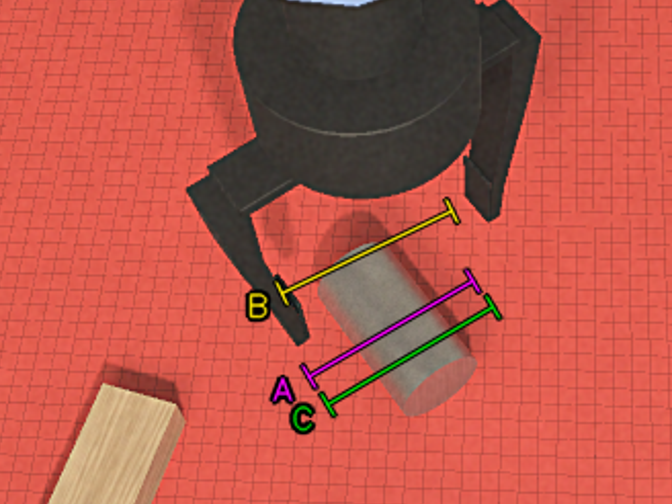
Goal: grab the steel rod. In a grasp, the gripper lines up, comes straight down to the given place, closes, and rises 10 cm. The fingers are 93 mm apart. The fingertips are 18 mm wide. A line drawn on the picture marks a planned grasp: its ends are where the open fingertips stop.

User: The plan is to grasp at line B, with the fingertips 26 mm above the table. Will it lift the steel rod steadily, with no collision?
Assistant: No
